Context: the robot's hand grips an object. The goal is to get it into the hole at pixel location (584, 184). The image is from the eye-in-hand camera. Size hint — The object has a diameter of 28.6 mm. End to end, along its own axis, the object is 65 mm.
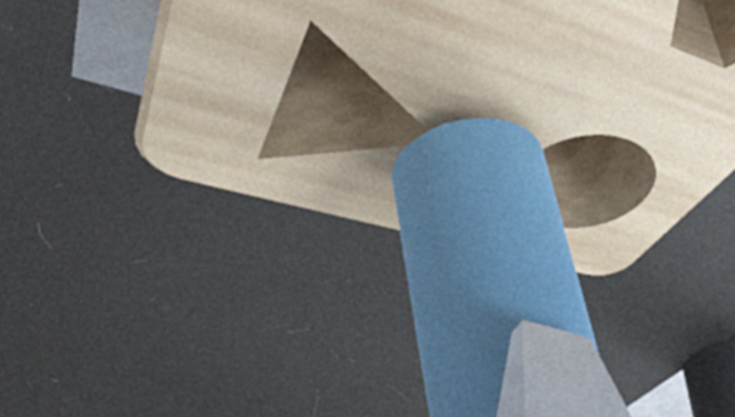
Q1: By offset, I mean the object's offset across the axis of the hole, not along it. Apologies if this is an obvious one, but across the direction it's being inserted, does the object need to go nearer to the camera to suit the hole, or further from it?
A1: further
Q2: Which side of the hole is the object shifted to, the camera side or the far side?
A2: The camera side, 13.7 mm.
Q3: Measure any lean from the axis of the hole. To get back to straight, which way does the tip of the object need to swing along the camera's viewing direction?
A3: Away from the camera
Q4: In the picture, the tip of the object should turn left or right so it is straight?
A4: right
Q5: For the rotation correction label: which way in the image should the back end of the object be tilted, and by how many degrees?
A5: Left, 6°
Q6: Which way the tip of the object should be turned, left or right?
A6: It should be turned to the right.
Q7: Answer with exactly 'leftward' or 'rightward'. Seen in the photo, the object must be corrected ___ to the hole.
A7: rightward
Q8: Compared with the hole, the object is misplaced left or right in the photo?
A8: Left
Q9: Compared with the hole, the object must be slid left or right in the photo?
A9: Right
